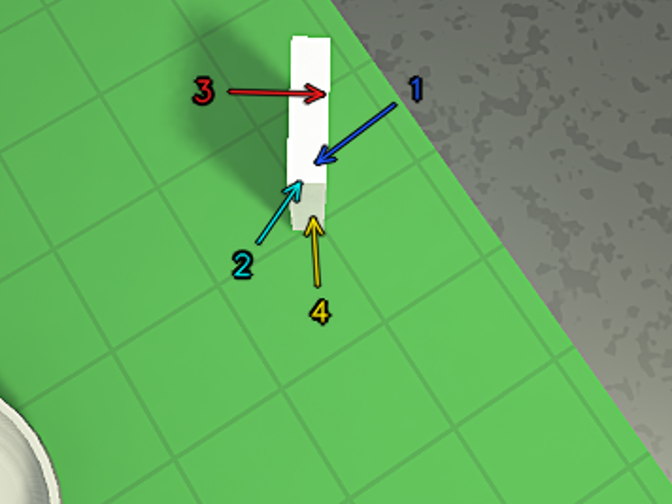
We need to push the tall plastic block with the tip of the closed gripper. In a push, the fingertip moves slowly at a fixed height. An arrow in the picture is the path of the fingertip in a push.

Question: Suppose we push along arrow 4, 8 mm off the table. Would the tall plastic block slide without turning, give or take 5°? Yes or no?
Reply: Yes
